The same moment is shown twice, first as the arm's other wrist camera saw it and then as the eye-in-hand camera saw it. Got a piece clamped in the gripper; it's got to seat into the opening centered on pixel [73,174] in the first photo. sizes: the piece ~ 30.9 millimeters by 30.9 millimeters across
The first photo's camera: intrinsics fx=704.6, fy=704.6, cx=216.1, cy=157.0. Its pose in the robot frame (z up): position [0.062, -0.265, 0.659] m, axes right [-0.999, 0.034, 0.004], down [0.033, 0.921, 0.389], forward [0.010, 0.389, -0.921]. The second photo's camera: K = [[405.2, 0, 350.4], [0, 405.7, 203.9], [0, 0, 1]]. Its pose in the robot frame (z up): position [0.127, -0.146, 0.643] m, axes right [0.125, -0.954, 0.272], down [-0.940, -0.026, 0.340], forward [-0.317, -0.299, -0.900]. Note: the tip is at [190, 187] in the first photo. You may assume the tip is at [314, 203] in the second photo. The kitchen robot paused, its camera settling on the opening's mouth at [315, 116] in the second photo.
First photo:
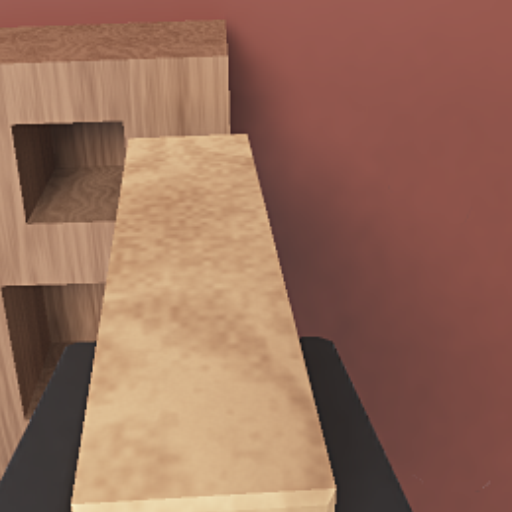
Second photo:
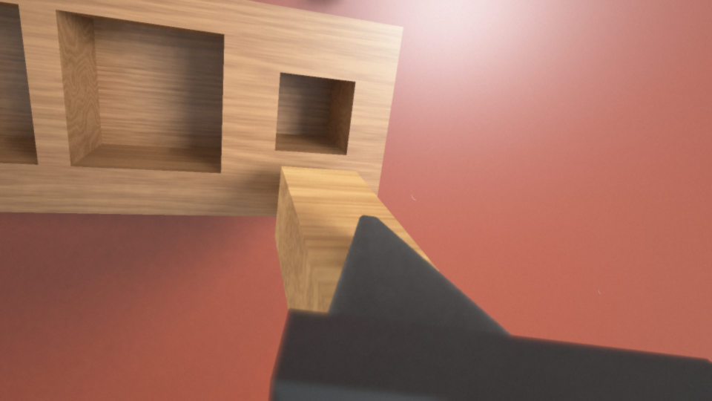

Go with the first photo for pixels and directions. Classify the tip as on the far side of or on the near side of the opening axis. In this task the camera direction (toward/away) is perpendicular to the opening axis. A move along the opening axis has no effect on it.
near side
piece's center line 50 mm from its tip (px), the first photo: [194, 293]
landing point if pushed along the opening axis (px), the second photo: [309, 193]
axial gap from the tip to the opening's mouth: 12.9 mm
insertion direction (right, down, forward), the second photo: [-0.27, -0.34, 0.90]
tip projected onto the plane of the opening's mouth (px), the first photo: [191, 168]

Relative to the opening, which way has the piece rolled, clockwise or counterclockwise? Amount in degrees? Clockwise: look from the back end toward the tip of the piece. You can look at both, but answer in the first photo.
clockwise, 1 deg
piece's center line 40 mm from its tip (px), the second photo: [335, 249]
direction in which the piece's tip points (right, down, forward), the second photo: [-0.25, -0.39, 0.89]
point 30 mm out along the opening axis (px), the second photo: [331, 128]
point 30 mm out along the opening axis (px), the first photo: [51, 223]

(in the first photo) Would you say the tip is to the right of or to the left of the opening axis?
right

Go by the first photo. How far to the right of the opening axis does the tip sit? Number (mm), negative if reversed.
+32.4
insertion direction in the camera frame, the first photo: [0.00, -0.39, 0.92]
